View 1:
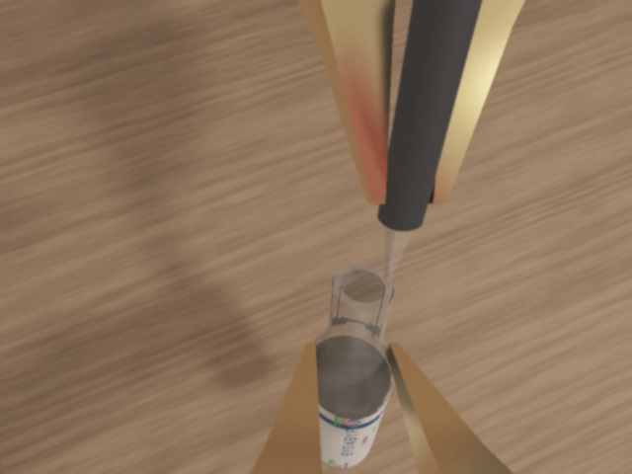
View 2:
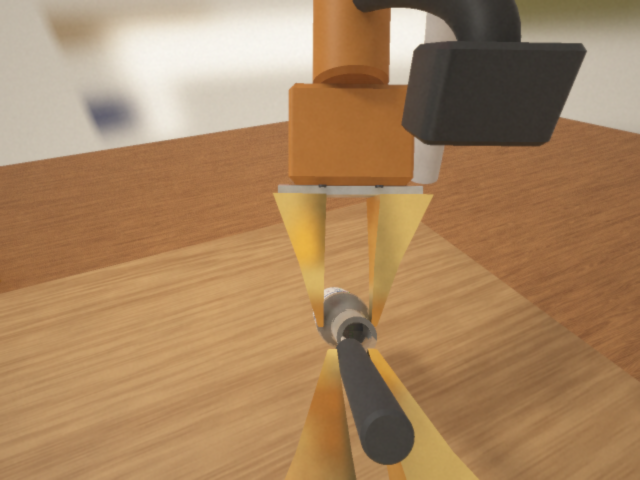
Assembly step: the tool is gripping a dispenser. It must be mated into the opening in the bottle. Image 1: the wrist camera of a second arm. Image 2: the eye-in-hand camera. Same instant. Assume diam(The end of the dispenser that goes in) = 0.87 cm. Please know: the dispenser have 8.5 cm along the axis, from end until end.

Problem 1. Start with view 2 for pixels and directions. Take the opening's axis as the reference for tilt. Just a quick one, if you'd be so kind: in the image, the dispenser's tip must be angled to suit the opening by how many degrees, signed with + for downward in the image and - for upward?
+3°

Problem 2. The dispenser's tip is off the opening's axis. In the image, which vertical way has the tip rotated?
Up

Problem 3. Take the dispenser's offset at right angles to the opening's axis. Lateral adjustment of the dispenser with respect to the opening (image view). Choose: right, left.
Right
